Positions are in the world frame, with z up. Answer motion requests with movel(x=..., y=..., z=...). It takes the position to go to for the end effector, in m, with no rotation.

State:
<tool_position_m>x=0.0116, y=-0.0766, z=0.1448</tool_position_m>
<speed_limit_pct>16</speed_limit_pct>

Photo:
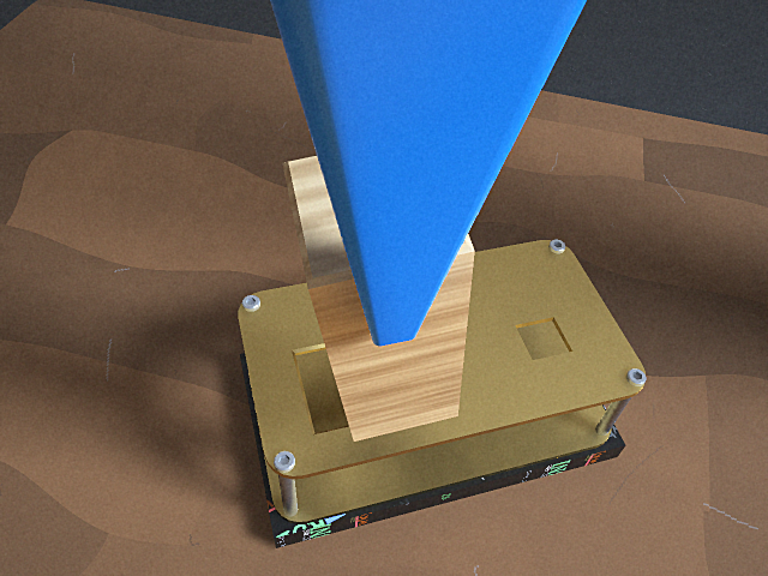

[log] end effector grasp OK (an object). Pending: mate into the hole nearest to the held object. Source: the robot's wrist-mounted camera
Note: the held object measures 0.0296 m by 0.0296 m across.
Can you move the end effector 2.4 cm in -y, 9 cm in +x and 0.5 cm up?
movel(x=0.1016, y=-0.1006, z=0.1498)

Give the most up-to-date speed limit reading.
16%
